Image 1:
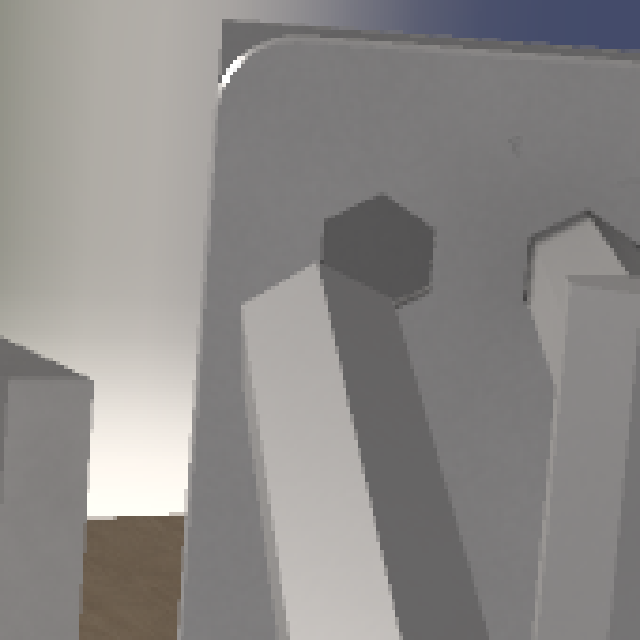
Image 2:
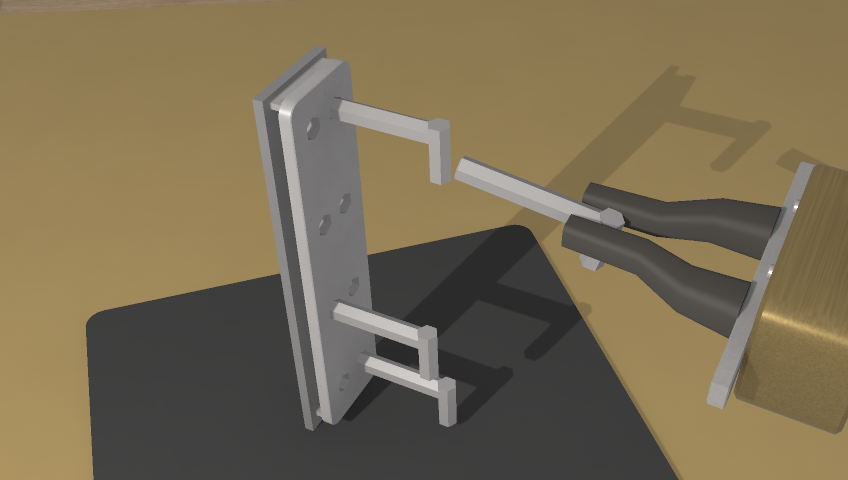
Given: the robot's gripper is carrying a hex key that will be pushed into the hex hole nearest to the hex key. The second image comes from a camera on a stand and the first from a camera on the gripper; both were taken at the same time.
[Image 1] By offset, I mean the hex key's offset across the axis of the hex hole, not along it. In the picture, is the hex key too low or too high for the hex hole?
It's too high in the picture.

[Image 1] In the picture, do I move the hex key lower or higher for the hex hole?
Move it lower in the picture.

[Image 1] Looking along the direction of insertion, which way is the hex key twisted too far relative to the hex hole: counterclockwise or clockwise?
counterclockwise

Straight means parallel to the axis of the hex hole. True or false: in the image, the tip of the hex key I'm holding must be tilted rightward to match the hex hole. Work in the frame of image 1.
True

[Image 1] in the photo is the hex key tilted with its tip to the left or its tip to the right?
left

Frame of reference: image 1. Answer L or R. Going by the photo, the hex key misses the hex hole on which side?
L

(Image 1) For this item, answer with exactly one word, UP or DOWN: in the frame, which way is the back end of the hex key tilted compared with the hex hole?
DOWN
